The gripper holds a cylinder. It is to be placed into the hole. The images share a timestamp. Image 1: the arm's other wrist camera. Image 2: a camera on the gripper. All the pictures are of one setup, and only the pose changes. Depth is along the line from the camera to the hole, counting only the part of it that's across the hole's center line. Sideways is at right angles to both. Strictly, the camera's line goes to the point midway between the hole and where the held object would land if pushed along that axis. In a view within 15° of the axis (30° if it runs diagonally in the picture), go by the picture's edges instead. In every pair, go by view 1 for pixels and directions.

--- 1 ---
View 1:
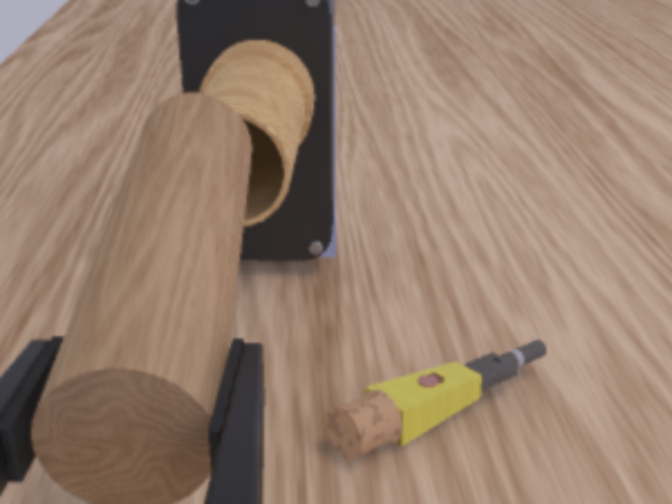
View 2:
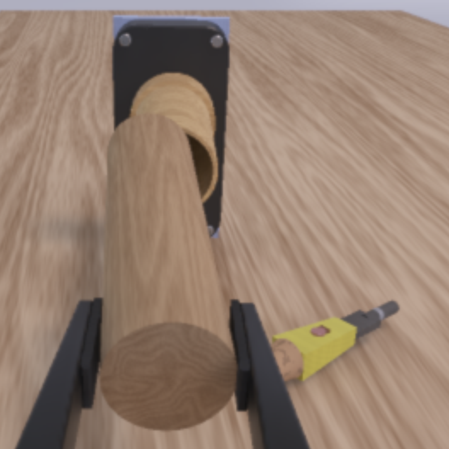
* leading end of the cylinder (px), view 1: (196, 146)
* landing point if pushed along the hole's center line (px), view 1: (197, 145)
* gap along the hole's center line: 1.5 mm

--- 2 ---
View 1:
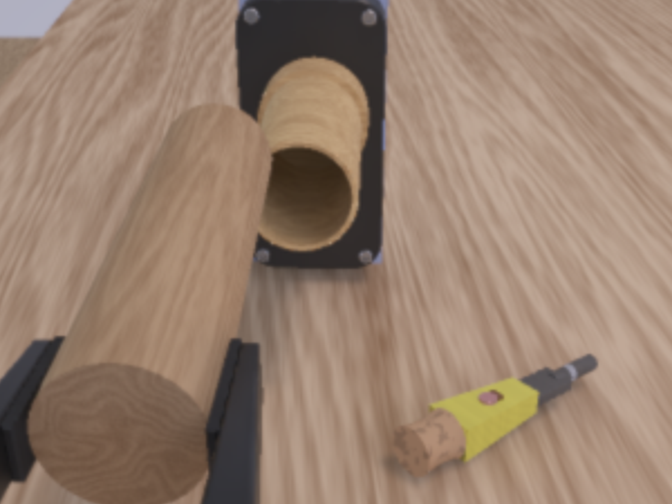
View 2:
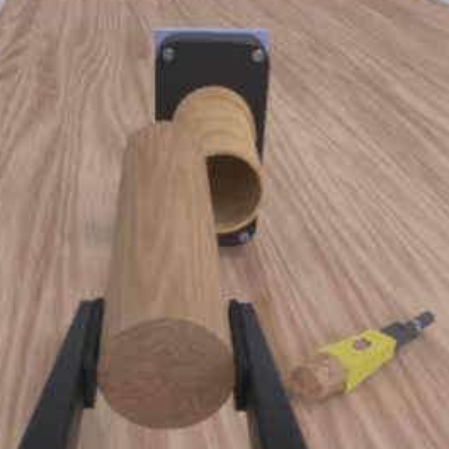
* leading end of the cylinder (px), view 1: (217, 157)
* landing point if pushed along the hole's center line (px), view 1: (220, 149)
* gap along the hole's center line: 5.6 mm

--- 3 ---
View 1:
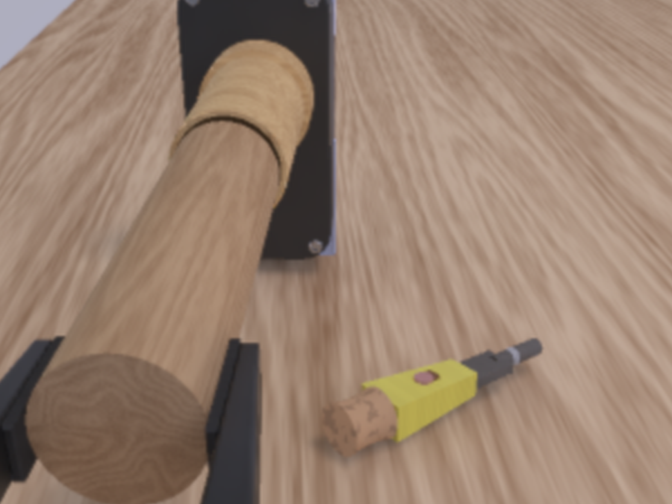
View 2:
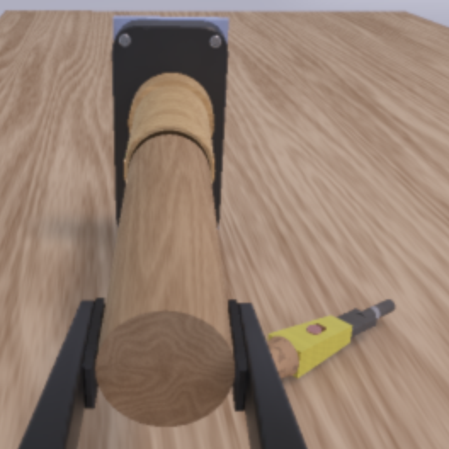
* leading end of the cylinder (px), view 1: (225, 174)
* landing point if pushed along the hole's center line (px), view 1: (227, 170)
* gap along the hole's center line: 3.6 mm

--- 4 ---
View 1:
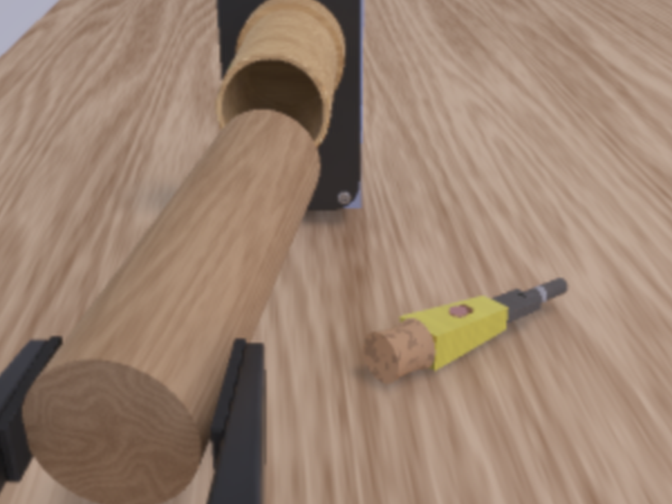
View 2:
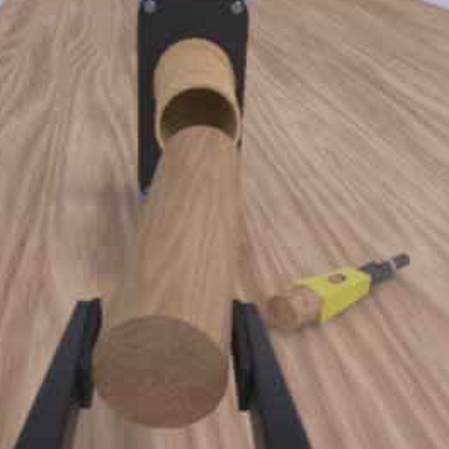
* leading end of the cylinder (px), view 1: (266, 163)
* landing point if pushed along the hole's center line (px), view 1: (275, 133)
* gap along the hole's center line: 24.3 mm
